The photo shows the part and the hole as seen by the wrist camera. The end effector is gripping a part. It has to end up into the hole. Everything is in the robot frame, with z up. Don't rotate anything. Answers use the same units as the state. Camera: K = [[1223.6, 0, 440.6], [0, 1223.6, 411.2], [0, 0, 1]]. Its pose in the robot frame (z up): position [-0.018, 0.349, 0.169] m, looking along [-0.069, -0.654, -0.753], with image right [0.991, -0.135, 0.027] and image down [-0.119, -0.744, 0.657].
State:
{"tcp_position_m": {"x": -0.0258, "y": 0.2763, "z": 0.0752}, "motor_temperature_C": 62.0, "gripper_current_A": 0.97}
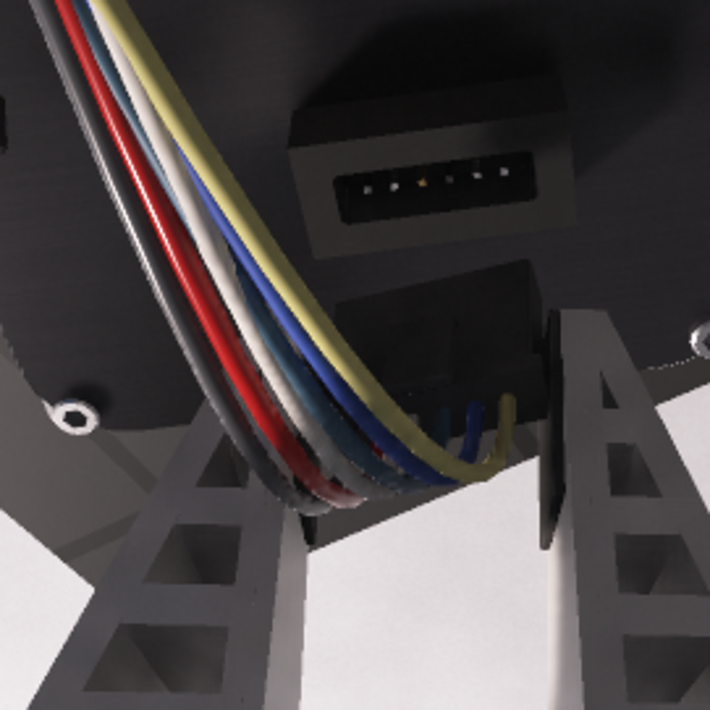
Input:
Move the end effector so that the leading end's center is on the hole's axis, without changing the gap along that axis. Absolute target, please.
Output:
{"x": -0.0248, "y": 0.2826, "z": 0.0752}
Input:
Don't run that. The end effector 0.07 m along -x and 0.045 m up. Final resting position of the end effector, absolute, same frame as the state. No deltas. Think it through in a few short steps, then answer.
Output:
Now at {"x": -0.0258, "y": 0.2763, "z": 0.0752}
Move by {"x": -0.0700, "y": 0.0000, "z": 0.0450}
x: -0.0258 - 0.0700 = -0.0958
y: 0.2763 + 0.0000 = 0.2763
z: 0.0752 + 0.0450 = 0.1202
=> {"x": -0.0958, "y": 0.2763, "z": 0.1202}
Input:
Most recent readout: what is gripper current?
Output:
0.97 A
